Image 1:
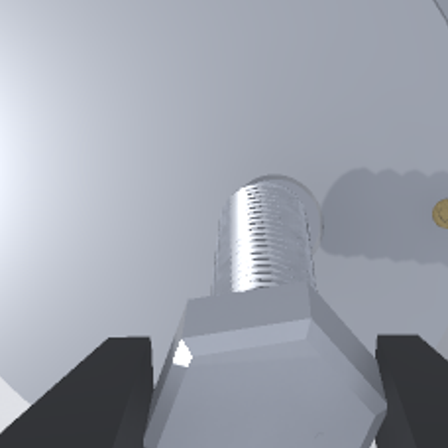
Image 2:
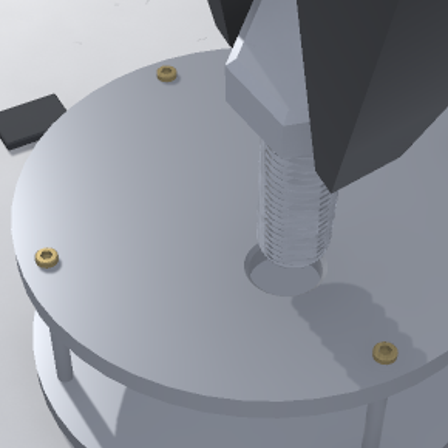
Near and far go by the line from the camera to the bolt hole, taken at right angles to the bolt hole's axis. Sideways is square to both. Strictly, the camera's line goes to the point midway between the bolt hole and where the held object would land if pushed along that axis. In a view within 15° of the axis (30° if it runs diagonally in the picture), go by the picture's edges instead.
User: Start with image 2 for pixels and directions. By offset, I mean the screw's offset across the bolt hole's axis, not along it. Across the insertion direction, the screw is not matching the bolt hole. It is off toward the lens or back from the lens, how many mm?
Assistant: Back from the lens, 1.0 mm.

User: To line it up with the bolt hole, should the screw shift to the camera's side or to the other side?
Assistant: the camera's side

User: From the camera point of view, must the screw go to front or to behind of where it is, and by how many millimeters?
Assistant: To front, 1.0 mm

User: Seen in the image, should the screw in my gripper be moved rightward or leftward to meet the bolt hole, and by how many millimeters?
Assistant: Leftward, 1.5 mm

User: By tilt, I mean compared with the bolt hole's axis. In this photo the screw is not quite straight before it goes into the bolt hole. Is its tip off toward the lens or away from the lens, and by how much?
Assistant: Away from the lens, 20°
